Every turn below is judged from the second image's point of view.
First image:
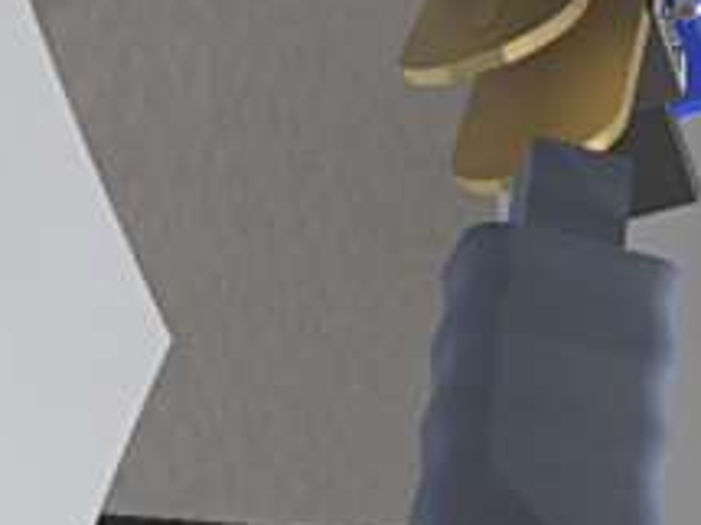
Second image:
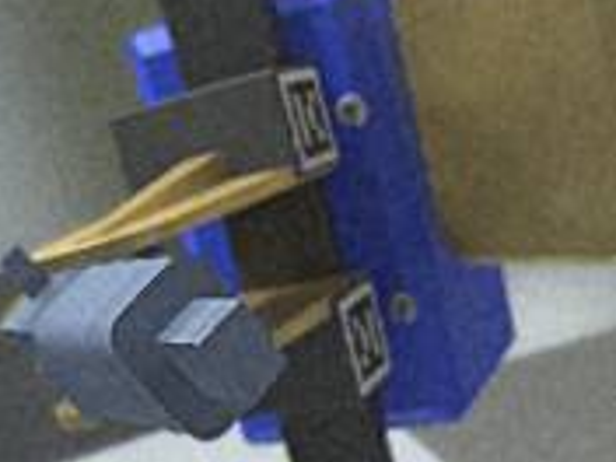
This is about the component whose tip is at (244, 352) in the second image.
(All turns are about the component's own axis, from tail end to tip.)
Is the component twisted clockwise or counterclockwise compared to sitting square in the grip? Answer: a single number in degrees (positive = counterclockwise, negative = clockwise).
25.5
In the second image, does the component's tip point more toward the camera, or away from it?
Toward
